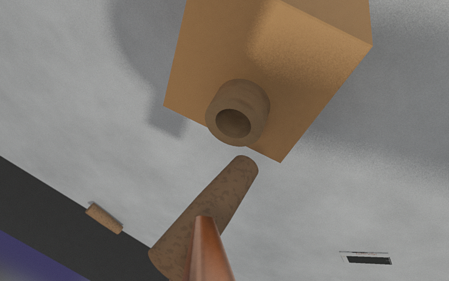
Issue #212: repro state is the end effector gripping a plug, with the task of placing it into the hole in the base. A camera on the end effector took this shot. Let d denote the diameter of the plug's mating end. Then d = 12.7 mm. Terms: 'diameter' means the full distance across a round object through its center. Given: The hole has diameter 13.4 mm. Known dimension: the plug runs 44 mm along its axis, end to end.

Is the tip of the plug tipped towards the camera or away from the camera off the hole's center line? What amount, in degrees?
1° away
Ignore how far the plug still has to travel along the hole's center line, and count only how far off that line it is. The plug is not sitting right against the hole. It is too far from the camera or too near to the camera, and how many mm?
Too far from the camera, by 10 mm.
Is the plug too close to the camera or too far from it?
Too far
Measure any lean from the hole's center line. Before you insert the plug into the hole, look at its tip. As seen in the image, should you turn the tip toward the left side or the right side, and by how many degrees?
The left side, 13 degrees
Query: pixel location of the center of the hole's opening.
x=232, y=124
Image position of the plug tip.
x=245, y=166
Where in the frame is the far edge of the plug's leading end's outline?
x=241, y=174
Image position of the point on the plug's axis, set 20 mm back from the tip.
x=216, y=204
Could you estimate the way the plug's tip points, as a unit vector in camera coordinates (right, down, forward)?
[0.51, -0.53, 0.68]
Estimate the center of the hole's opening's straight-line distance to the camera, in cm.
10.5 cm
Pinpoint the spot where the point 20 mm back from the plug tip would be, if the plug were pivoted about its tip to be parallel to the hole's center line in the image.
x=229, y=212
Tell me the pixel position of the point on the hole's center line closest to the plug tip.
x=226, y=138
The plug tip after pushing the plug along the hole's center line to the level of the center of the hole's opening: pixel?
x=251, y=151
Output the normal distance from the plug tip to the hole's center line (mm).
14
